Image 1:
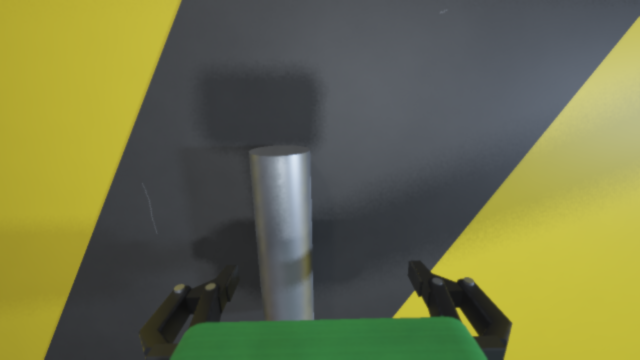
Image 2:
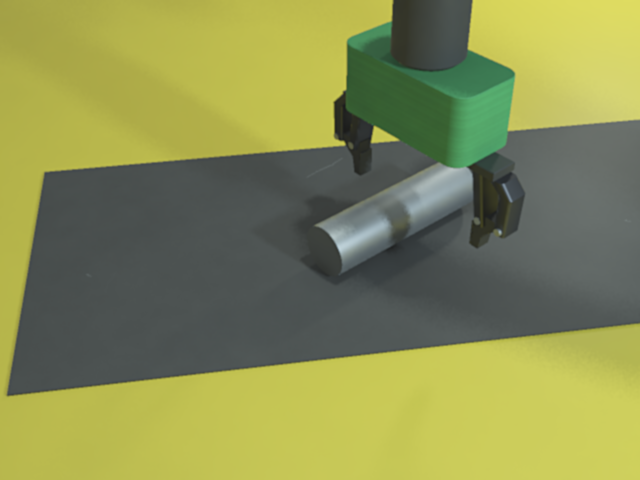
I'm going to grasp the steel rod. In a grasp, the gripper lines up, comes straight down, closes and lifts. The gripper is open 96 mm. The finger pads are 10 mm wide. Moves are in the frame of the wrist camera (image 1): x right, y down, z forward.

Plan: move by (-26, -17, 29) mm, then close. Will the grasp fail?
No.
